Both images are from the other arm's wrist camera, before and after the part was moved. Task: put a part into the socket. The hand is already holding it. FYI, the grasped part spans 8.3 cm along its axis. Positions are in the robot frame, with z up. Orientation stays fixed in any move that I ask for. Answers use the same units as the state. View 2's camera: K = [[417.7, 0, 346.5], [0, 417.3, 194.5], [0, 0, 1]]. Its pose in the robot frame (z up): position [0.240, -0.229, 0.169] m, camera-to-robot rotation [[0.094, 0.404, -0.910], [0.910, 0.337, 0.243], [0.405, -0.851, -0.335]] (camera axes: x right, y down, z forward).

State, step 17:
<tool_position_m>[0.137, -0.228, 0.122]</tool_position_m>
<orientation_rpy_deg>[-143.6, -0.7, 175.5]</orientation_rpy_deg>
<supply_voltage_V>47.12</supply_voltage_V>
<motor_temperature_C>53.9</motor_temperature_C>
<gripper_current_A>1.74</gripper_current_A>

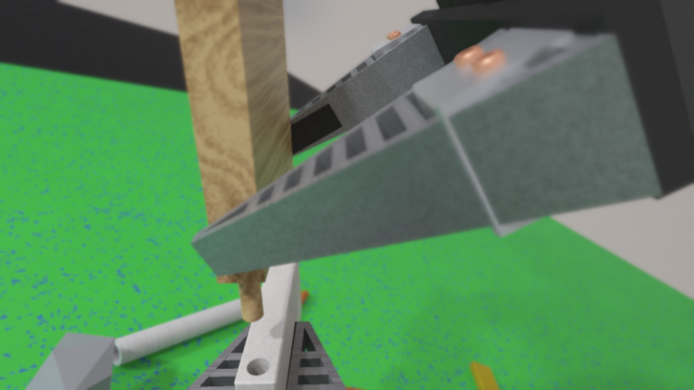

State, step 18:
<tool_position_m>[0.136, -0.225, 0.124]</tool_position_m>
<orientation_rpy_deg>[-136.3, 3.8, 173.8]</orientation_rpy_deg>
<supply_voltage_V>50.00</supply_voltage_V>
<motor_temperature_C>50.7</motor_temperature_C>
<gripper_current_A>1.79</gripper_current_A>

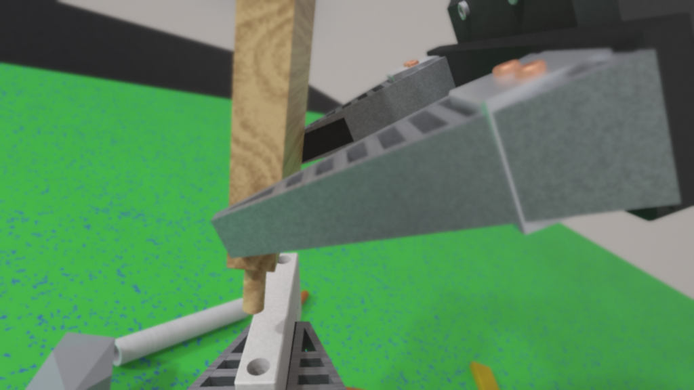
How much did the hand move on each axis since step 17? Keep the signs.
[-0.001, 0.003, 0.002]

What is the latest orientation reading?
[-136.3, 3.8, 173.8]
